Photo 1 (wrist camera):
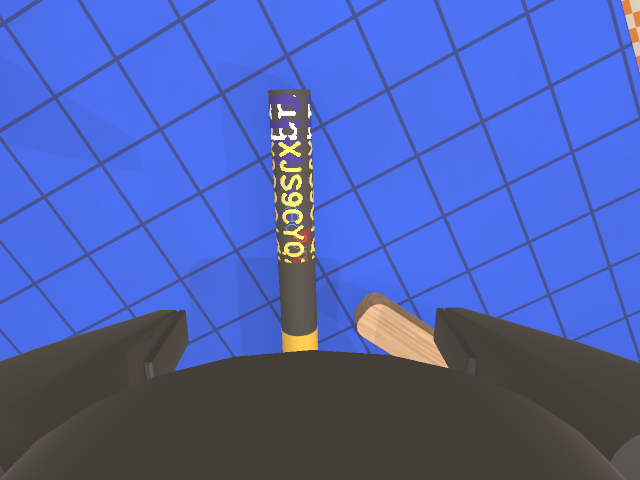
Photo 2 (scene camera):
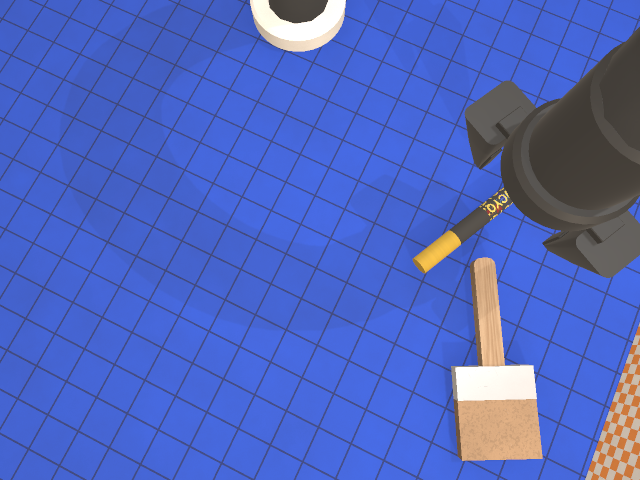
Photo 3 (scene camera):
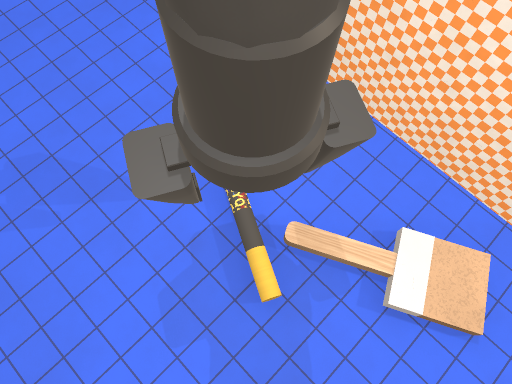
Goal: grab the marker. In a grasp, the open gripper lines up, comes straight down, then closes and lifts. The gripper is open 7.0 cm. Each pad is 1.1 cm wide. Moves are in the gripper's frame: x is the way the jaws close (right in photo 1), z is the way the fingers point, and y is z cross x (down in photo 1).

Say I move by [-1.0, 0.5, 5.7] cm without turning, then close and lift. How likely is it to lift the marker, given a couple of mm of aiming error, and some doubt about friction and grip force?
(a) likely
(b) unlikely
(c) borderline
c

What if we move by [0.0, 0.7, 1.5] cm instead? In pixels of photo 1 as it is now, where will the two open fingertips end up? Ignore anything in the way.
[204, 323] and [418, 321]

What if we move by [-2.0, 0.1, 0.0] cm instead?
[115, 329] and [363, 326]

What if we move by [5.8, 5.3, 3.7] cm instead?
[367, 394] and [533, 392]
